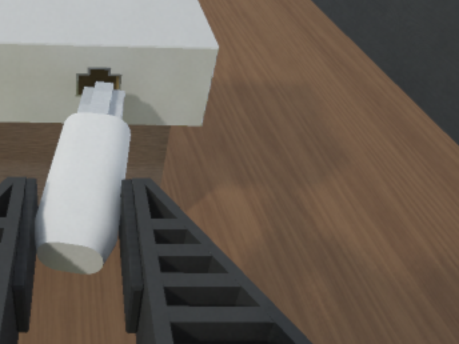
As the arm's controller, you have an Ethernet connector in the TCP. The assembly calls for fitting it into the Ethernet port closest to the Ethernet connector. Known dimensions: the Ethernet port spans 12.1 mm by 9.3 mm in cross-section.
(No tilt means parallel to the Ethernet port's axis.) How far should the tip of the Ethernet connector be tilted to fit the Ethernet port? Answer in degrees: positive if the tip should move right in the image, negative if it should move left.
-9°
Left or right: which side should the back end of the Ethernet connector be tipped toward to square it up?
Right
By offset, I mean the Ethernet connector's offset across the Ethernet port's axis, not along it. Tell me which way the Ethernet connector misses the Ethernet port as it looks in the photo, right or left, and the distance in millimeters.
Right, 2 millimeters
